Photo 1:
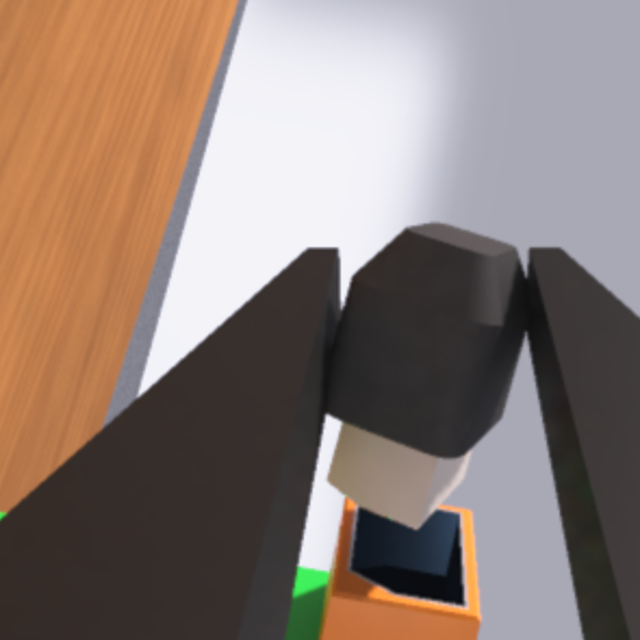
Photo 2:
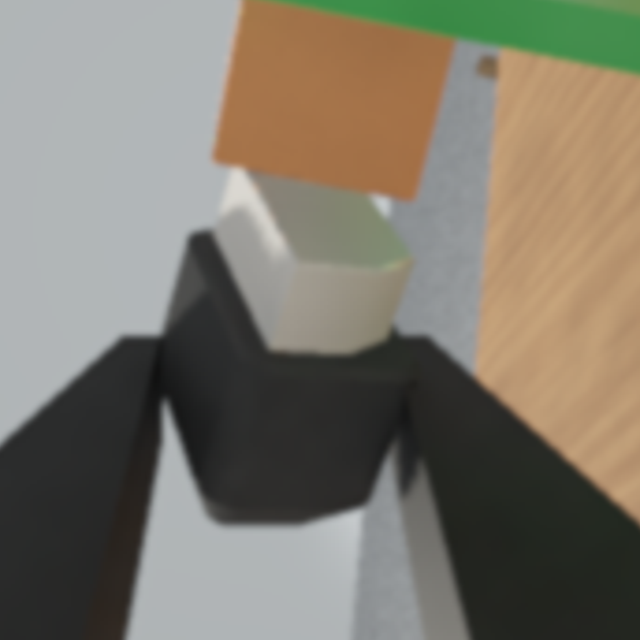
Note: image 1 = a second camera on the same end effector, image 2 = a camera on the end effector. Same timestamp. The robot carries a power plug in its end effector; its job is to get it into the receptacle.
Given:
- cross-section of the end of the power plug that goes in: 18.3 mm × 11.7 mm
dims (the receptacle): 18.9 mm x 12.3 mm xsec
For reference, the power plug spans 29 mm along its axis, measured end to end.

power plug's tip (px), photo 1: [393, 484]
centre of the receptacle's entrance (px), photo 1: [408, 546]
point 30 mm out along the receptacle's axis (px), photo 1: [462, 295]
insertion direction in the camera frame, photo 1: [-0.20, 0.96, 0.18]
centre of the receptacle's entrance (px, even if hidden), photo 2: [310, 142]
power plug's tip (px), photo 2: [328, 212]
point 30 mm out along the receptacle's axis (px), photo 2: [241, 453]
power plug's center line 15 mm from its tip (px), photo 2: [281, 355]
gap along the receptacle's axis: 0.6 cm
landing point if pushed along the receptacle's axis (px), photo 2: [344, 143]
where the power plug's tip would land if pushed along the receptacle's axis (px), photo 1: [383, 535]
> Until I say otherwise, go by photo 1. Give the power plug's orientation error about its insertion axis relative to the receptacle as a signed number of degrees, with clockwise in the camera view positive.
19°
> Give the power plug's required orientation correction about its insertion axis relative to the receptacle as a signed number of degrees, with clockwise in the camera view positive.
-19°
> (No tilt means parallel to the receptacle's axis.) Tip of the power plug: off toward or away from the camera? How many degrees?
Toward, 7°
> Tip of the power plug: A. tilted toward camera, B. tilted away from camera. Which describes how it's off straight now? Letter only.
A
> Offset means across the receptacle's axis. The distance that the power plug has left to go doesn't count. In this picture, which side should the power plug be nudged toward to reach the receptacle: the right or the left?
It should be nudged toward the right.
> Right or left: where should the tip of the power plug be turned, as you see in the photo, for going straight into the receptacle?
right
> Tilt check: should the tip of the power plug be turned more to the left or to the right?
right
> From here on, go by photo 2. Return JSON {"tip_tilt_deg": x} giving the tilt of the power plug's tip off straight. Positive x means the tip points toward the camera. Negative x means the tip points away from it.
{"tip_tilt_deg": 6}
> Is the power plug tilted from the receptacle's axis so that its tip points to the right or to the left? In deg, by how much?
5° right
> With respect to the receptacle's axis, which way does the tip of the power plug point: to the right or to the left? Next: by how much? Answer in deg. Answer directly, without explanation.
5° right
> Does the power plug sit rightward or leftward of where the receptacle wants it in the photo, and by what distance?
Rightward, 3 mm
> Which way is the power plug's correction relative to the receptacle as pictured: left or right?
Left
